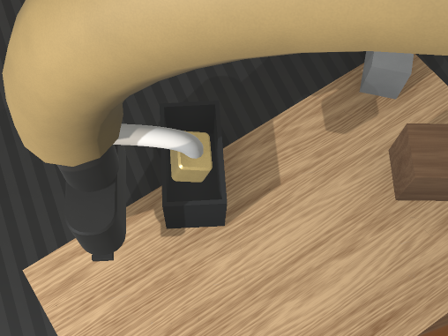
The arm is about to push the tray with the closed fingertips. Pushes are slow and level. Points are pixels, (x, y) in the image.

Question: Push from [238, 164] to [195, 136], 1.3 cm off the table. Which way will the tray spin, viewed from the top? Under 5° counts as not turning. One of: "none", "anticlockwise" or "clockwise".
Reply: anticlockwise
